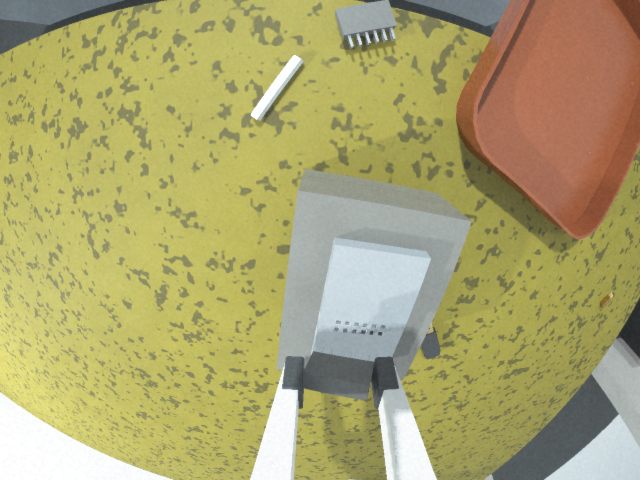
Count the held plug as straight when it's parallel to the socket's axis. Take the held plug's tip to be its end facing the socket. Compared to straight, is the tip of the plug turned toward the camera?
No
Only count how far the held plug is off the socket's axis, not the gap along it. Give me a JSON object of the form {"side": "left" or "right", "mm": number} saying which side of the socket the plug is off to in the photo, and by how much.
{"side": "left", "mm": 9.6}
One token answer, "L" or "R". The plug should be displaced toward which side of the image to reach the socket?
R
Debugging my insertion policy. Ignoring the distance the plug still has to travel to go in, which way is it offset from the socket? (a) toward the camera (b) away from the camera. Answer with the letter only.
b
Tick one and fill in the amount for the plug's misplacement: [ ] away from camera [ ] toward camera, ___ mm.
Away from camera, 5.9 mm
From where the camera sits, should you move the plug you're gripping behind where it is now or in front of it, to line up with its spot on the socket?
In front
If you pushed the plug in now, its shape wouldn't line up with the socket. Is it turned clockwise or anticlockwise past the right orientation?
It's turned anticlockwise past it.
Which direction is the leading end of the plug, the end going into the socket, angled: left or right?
right
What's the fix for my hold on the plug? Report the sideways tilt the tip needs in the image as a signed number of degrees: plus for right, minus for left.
-13°
